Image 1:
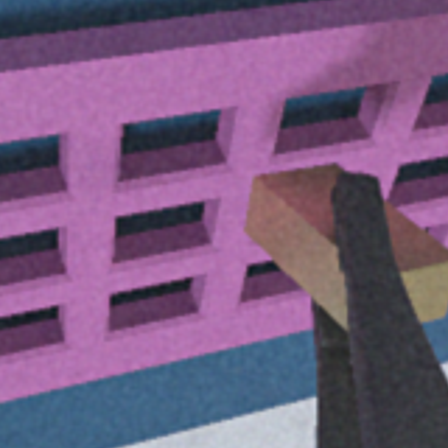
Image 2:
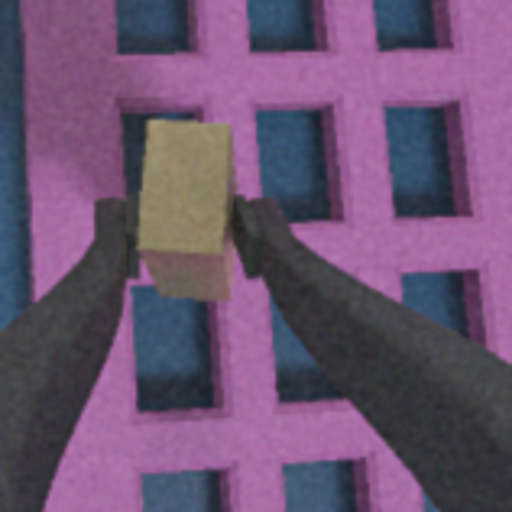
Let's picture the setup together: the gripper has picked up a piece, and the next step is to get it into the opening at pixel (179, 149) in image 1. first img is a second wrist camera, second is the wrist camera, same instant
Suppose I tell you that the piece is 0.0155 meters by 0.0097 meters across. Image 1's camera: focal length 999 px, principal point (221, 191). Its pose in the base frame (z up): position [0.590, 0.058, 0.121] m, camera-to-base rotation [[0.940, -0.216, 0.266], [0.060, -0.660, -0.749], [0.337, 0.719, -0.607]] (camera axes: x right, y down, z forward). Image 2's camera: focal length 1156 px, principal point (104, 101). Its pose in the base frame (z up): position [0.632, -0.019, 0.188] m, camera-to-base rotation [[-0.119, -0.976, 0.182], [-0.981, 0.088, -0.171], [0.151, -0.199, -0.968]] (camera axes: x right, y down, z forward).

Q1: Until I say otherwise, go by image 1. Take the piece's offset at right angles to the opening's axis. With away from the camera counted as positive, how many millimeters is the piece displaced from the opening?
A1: 7.0 mm

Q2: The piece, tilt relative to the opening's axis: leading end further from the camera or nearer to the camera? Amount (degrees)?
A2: 11 degrees further

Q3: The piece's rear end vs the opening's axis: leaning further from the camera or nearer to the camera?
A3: Nearer

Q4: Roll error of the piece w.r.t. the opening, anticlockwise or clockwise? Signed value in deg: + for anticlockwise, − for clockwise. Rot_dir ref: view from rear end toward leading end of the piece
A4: -9

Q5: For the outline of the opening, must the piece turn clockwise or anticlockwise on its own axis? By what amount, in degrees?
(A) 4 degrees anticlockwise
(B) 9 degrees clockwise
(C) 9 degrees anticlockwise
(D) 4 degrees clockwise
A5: C

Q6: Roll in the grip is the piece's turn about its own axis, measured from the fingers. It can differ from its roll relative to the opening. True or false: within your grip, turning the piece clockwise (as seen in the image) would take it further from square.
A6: True

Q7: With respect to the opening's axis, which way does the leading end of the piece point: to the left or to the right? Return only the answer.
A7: Left

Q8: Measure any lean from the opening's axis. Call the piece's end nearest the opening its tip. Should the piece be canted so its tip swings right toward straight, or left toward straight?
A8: Right

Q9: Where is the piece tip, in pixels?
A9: (289, 195)

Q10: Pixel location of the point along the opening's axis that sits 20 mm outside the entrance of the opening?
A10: (222, 245)

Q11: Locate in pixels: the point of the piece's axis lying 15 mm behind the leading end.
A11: (346, 244)

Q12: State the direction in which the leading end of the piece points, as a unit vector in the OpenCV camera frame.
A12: [-0.51, -0.47, 0.72]

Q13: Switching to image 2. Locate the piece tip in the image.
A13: (199, 243)

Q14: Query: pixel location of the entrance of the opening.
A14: (178, 347)

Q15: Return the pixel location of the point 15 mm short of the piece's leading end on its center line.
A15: (192, 216)

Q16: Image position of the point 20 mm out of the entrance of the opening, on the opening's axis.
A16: (211, 348)

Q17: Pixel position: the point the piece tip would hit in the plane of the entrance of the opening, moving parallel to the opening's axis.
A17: (180, 250)

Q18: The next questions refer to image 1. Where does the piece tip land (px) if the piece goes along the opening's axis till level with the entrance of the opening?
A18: (260, 141)

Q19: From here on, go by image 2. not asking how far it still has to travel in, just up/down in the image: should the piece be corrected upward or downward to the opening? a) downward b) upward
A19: a

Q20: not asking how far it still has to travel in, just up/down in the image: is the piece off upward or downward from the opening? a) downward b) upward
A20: b
